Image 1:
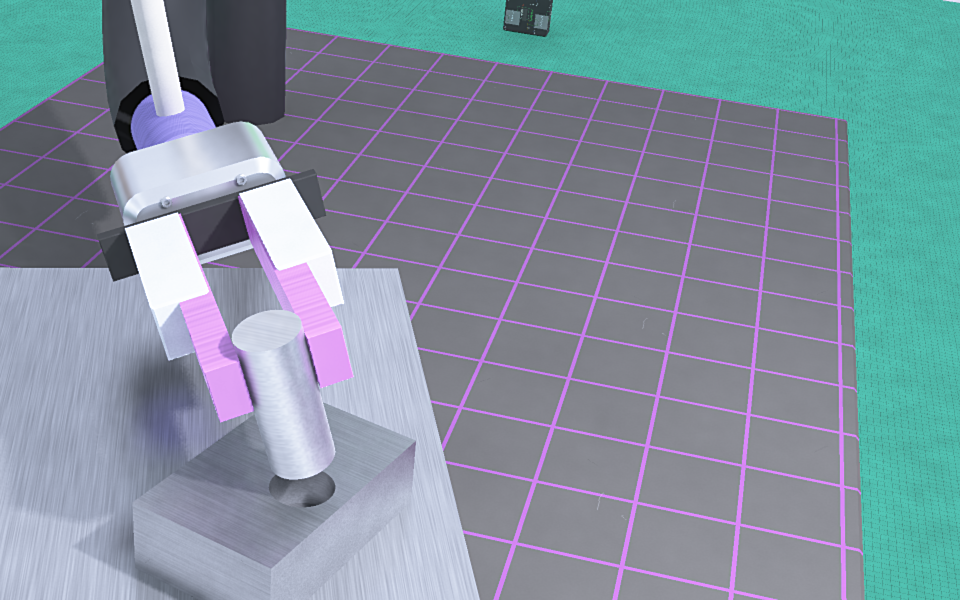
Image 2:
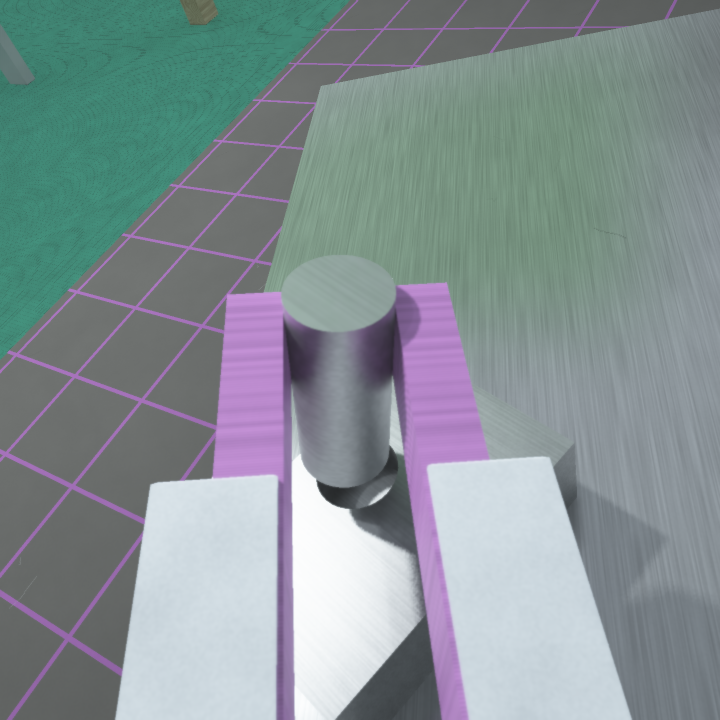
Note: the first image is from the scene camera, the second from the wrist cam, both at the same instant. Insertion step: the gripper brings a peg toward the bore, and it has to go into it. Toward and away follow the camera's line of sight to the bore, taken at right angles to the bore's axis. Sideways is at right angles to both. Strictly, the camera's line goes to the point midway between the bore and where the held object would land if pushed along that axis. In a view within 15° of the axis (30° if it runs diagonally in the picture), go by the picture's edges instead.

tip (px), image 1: (302, 456)
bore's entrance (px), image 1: (302, 486)
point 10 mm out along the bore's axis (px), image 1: (302, 466)
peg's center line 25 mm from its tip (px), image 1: (288, 407)
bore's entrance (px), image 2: (356, 470)
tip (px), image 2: (344, 449)
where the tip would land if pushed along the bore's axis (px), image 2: (356, 473)
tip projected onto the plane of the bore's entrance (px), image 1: (301, 485)
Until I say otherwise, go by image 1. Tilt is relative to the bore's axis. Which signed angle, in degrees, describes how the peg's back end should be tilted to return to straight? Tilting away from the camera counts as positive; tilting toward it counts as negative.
+4°
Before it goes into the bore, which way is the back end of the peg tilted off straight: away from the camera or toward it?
The back end is tilted 4° toward the camera.
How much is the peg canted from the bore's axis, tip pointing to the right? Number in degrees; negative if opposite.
14
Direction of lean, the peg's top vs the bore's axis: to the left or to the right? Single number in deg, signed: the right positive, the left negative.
-14
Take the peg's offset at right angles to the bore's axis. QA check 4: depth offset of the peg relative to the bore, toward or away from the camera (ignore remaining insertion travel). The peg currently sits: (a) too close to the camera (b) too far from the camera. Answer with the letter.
b
